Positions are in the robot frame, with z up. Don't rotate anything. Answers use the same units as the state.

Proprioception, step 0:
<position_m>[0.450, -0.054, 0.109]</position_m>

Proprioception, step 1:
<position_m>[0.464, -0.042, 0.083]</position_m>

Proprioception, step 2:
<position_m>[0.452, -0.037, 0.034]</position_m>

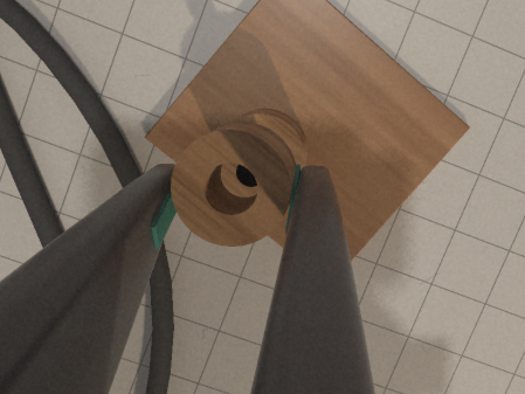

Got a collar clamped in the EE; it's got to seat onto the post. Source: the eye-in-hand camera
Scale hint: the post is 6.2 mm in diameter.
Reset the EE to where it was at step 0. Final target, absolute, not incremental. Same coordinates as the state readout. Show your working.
Now at [0.452, -0.037, 0.034]
Move by [-0.002, -0.017, 0.075]
x: 0.452 - 0.002 = 0.450
y: -0.037 - 0.017 = -0.054
z: 0.034 + 0.075 = 0.109
Answer: [0.450, -0.054, 0.109]
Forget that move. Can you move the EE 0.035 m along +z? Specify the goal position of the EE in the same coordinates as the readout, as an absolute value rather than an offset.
[0.452, -0.037, 0.069]
